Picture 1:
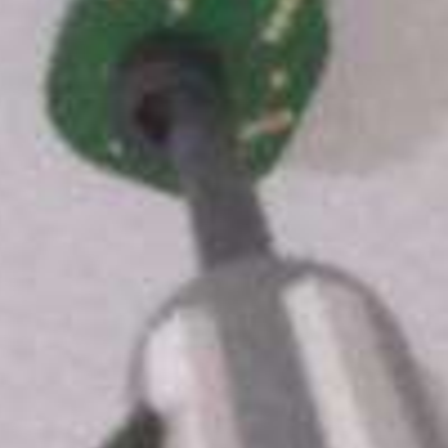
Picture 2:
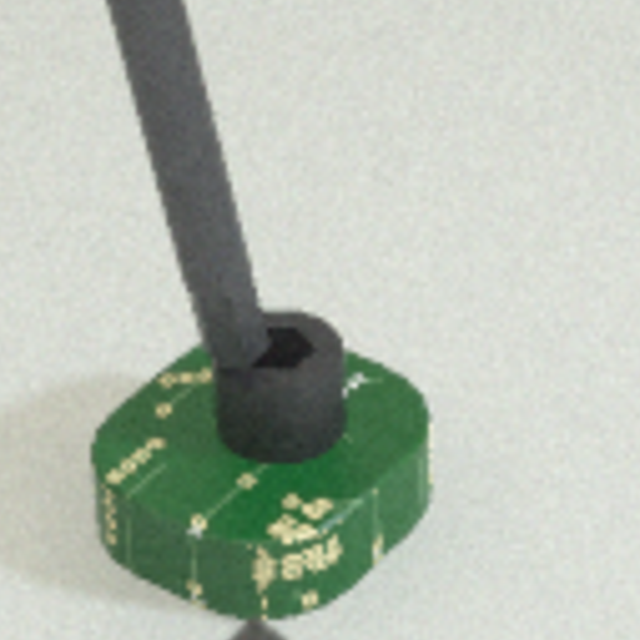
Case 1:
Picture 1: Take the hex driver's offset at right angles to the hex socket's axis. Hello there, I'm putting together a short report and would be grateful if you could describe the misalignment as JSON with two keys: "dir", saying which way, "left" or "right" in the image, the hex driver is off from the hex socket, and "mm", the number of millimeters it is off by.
{"dir": "right", "mm": 3}

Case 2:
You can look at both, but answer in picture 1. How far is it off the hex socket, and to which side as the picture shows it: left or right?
3 mm to the right

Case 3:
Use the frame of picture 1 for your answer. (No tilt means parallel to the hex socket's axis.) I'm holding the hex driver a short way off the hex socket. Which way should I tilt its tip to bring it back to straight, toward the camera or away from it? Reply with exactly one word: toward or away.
toward

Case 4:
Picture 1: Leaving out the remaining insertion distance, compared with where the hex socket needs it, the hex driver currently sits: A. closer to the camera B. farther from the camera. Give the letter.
A

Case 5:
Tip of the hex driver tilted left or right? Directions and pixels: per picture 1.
Left
